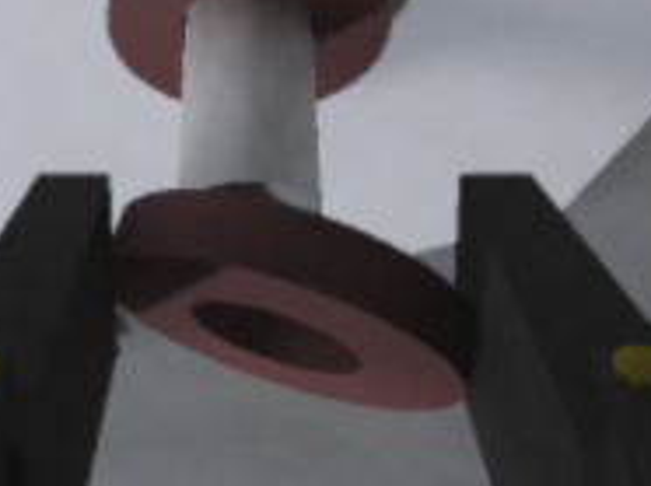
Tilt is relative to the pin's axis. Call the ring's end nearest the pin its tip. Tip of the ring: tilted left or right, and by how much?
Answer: Right by 18°

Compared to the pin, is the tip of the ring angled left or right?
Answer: Right.

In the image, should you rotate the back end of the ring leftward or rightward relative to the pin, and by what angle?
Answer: Rightward, 18°

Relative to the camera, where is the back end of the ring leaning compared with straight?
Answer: Away from the camera

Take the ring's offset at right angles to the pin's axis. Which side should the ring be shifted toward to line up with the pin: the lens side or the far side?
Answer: the far side

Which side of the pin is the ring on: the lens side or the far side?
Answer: the lens side

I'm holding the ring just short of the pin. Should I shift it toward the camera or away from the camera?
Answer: I should shift it away from the camera.

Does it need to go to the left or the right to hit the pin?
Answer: left
